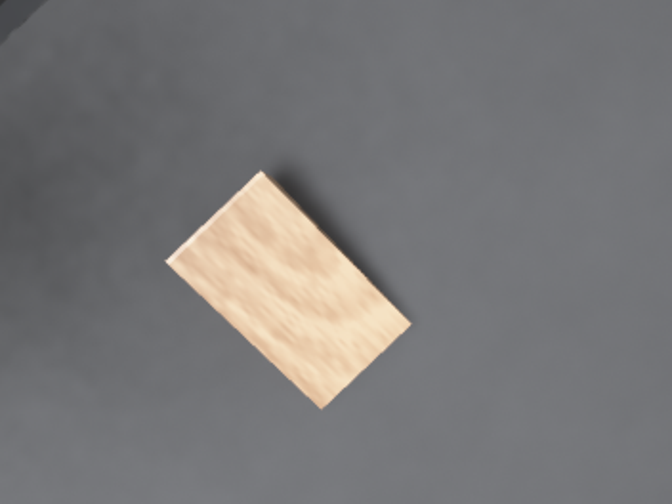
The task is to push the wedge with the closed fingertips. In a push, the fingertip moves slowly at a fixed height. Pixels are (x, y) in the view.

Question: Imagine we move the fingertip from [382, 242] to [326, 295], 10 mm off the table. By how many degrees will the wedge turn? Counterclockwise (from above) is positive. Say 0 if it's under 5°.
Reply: -28
